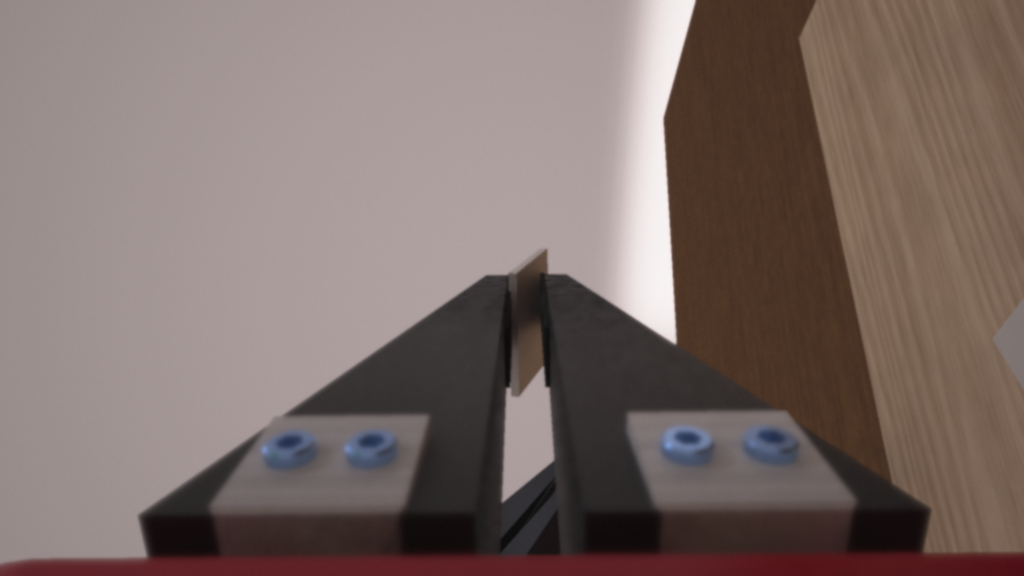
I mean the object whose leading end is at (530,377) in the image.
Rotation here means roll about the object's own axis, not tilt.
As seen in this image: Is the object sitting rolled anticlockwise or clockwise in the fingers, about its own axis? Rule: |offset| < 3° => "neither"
Clockwise
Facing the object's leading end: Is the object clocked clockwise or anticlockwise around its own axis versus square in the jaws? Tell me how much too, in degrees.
Anticlockwise, 19°
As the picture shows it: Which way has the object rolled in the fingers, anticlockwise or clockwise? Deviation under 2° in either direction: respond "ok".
Clockwise
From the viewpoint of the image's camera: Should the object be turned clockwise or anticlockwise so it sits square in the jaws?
Anticlockwise
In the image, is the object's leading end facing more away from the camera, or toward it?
Away
